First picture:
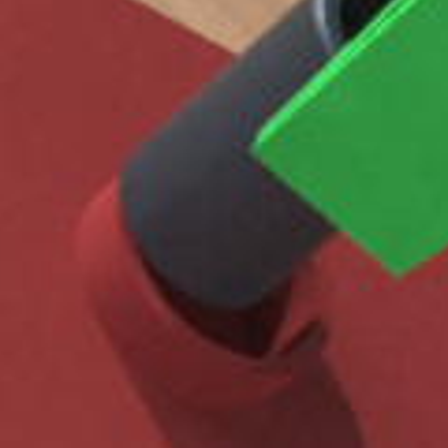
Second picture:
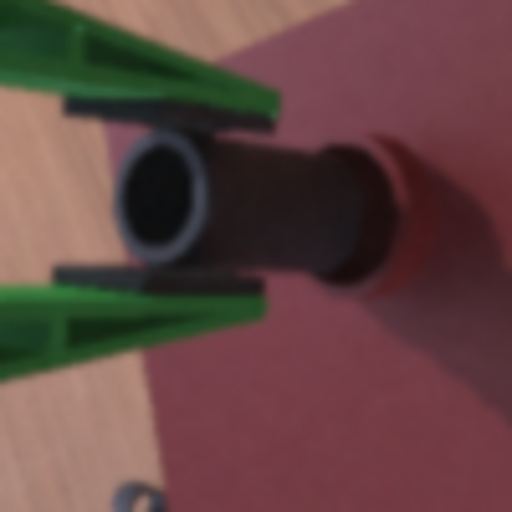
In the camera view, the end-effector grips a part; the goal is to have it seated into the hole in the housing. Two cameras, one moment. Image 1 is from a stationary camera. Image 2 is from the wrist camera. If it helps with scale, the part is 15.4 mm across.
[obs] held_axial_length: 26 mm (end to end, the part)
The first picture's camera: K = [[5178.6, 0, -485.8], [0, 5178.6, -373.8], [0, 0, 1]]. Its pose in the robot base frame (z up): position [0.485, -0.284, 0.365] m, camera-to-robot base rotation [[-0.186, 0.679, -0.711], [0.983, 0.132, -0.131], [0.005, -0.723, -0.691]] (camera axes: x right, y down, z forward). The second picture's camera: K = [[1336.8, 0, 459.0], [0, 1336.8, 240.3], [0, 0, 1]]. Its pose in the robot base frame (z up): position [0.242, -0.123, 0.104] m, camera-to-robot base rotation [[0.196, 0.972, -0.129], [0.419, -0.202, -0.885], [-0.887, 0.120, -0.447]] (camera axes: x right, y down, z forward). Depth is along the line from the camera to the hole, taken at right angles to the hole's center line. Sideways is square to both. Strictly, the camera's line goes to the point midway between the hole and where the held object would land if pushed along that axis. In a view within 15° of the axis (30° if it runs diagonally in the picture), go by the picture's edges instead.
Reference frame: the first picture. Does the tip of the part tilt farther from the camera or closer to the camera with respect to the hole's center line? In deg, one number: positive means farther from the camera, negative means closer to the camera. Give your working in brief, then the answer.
Tip at (196, 224)
10 mm back along its center line: (272, 158)
If it were straight, that would be at (269, 162)
The difference has a component of 5.0 px farther from the camera
At about 8.21 px/mm, that's 5.0 / 8.21 = 0.6 mm
Its tail end leans asin(0.6 / 10) = 3° that way, so its tip points closer to the camera
=> -3

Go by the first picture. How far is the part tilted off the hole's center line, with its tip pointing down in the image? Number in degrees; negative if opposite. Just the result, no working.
1
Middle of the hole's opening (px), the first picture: (227, 257)
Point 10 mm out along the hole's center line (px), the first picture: (300, 196)
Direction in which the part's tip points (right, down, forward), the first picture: [-0.51, 0.59, 0.62]
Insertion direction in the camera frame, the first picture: [-0.48, 0.57, 0.67]
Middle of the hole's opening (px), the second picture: (340, 215)
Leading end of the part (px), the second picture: (314, 213)
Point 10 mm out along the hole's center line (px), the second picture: (285, 214)
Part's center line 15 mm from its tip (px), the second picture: (230, 204)
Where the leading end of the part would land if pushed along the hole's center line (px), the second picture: (318, 213)
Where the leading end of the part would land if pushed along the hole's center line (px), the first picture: (192, 228)
